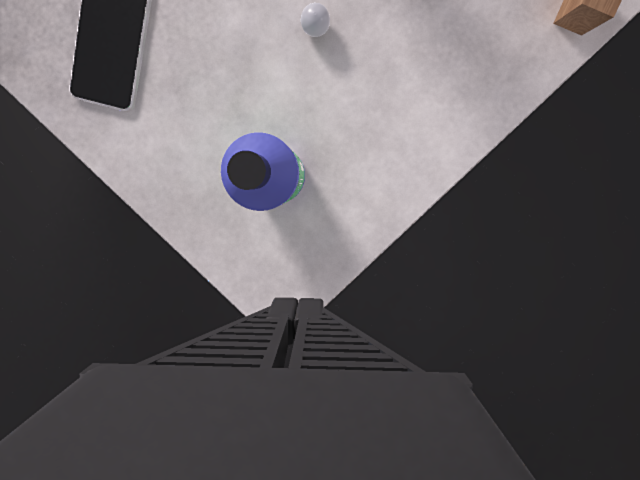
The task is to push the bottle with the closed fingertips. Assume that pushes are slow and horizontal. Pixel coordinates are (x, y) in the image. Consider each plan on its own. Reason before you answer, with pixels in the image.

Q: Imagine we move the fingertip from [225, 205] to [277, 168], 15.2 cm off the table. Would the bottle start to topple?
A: Center of mass: [268, 173]
The push is 15.2 cm up, and the edge of the base is 3.3 cm past the center of mass.
Tipping takes table friction over about 0.2, and most tables have more.
Answer: Yes.

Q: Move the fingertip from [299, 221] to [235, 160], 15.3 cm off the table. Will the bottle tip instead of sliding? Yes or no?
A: Center of mass: [268, 173]
The push is 15.3 cm up, and the edge of the base is 3.3 cm past the center of mass.
Tipping takes table friction over about 0.2, and most tables have more.
Answer: Yes
